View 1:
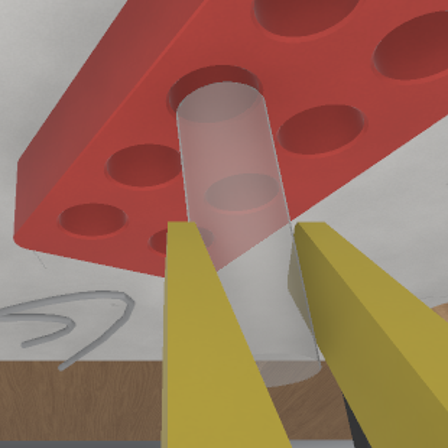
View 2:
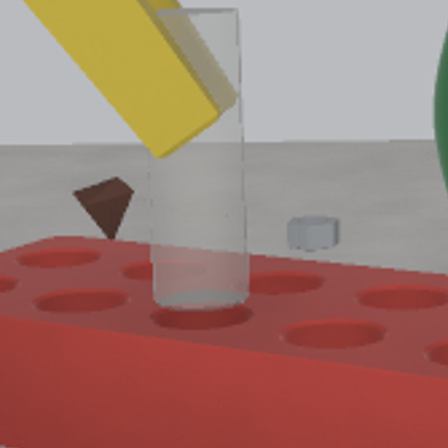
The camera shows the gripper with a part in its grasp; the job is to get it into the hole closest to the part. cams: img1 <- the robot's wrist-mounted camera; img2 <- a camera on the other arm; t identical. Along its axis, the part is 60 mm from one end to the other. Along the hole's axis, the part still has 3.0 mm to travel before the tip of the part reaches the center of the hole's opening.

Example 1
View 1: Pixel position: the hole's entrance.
(214, 98)

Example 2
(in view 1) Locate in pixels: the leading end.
(219, 108)

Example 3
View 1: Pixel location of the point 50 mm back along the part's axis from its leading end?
(253, 318)

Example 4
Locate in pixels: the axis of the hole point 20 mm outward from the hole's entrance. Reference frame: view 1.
(225, 170)

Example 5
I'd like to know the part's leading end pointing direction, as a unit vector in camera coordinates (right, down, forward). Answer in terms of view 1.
[0.00, -0.83, 0.56]

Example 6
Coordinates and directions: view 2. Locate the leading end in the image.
(201, 300)

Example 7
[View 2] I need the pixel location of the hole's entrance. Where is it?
(201, 315)

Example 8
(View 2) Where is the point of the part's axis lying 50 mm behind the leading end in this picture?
(191, 60)

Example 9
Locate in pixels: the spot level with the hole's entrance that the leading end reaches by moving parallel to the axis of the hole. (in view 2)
(202, 314)

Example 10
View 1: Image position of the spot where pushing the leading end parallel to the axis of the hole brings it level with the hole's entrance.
(218, 98)

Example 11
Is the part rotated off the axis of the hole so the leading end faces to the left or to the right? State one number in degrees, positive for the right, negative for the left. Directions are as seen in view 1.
0

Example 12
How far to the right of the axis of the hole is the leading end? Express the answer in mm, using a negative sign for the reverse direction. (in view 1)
0.9

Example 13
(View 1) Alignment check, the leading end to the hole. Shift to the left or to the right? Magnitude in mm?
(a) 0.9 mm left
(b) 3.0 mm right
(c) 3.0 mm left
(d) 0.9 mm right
a

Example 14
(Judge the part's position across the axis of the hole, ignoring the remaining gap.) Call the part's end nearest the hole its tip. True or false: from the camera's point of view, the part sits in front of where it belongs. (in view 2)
False

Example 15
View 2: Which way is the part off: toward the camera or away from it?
Away from the camera, 0.9 mm.

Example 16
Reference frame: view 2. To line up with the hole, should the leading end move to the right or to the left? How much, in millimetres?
left, 0.1 mm
